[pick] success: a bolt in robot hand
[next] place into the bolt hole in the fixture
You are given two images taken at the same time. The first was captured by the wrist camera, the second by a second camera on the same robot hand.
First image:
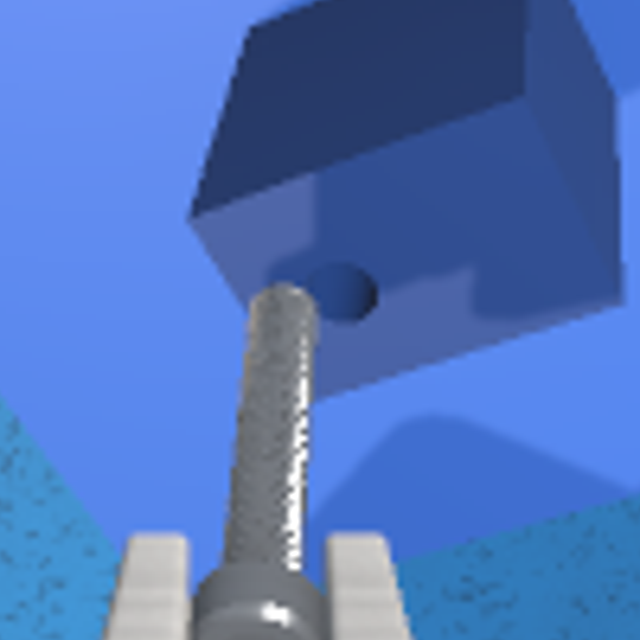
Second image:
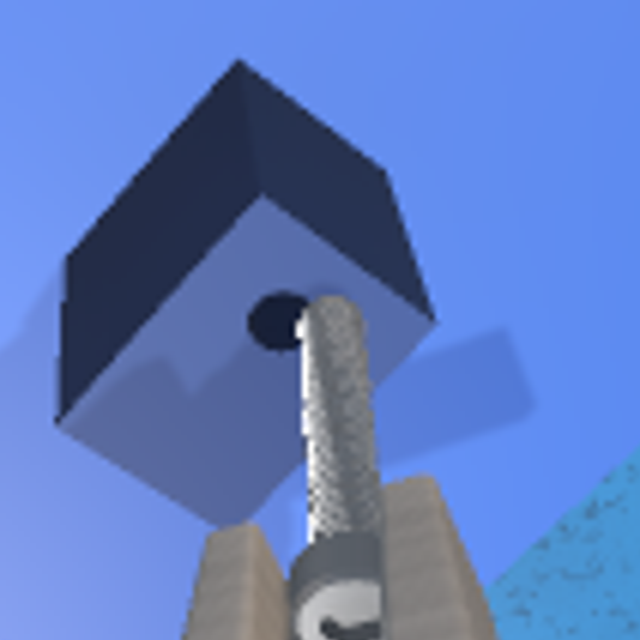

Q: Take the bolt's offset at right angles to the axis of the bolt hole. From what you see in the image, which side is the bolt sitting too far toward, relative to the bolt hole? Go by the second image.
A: The right

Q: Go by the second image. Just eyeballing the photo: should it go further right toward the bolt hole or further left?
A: It should go further left.

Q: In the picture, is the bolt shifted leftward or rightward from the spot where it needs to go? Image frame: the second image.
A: It's shifted rightward.

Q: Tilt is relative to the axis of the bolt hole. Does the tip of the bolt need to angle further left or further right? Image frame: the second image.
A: Further left

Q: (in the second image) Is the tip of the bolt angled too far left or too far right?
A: Too far right

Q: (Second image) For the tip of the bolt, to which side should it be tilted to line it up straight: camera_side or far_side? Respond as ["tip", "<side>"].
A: ["tip", "far_side"]

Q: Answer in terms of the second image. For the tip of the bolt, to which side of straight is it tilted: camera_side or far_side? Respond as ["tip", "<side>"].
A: ["tip", "camera_side"]
